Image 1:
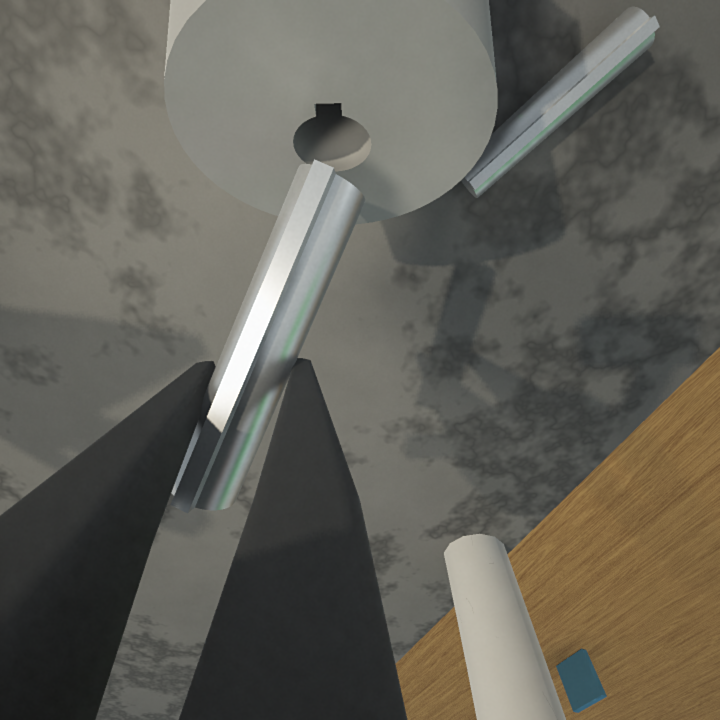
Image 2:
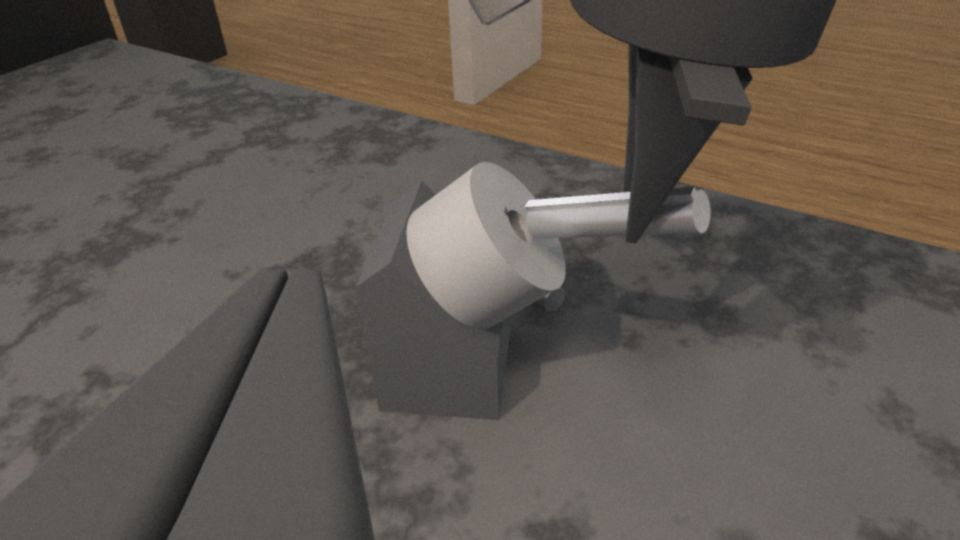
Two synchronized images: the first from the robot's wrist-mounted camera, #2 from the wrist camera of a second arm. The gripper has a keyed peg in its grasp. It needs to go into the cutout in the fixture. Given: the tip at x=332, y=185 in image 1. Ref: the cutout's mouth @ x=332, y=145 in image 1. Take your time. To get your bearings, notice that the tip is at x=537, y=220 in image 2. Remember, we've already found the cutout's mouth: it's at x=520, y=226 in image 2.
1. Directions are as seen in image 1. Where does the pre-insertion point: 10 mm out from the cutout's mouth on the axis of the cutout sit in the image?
x=332, y=186
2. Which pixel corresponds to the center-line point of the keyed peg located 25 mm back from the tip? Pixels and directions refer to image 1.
x=288, y=289
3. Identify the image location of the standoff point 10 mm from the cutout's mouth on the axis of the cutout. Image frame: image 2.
x=537, y=214
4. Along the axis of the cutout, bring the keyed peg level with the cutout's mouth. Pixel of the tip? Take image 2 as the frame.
x=523, y=229
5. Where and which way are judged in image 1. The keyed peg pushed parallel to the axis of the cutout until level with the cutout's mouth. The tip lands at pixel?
x=332, y=153
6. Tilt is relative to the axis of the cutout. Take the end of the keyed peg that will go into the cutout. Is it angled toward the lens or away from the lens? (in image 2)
Away from the lens
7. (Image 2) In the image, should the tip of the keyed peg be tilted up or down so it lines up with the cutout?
down
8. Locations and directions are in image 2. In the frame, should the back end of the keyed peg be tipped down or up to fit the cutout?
up
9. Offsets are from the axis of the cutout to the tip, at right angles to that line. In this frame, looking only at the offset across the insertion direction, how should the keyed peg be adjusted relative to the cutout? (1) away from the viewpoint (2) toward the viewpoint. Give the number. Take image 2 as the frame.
2
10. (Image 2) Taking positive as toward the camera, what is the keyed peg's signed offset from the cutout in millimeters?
-0.8 mm
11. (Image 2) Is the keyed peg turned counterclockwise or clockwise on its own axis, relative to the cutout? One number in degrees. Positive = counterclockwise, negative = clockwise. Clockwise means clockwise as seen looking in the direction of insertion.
1.3
